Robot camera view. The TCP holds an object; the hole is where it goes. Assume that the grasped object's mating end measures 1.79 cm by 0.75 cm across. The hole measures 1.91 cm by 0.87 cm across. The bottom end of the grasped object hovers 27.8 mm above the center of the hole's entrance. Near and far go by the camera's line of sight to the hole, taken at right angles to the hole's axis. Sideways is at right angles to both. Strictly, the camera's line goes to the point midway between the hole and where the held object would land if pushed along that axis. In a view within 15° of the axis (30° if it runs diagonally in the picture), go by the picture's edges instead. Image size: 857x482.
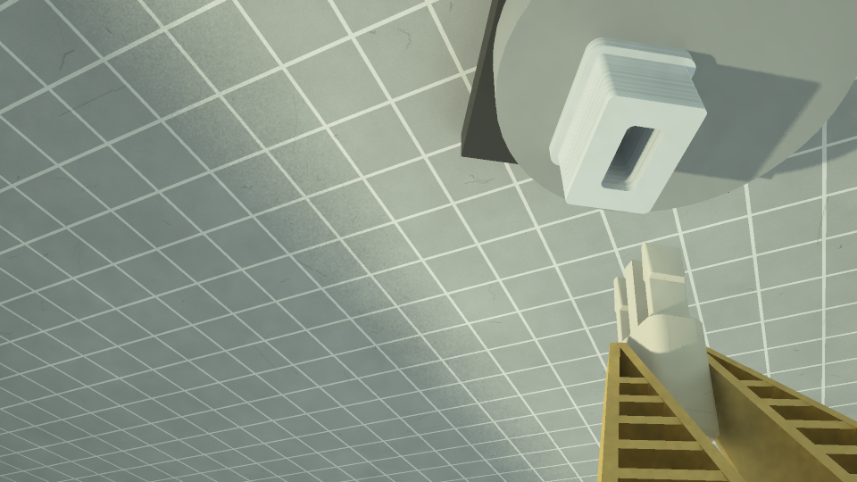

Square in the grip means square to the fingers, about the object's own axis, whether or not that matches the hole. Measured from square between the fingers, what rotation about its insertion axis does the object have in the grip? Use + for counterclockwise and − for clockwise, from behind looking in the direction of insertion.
-7°

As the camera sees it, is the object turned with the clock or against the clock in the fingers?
with

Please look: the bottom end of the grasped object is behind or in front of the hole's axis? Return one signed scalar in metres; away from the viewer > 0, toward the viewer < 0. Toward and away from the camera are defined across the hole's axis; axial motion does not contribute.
0.005

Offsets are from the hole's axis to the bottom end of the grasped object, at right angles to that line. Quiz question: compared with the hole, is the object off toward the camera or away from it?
Away from it

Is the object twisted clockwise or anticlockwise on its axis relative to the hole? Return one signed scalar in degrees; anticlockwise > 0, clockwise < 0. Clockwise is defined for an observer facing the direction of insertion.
0

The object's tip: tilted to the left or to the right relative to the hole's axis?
right

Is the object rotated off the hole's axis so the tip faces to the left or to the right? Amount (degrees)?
right, 7°

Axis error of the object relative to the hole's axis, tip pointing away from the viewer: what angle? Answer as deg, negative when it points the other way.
-7

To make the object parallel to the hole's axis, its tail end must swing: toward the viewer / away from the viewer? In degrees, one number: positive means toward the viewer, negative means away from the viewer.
7

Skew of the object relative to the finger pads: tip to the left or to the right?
right

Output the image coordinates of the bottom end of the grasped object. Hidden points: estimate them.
x=645, y=265

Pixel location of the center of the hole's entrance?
x=631, y=160

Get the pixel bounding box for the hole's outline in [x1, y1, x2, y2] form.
[599, 124, 666, 191]

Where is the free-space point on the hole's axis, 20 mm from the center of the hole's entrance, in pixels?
x=649, y=220

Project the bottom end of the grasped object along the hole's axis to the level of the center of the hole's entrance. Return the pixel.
x=621, y=177

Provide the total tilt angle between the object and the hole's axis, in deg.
10°
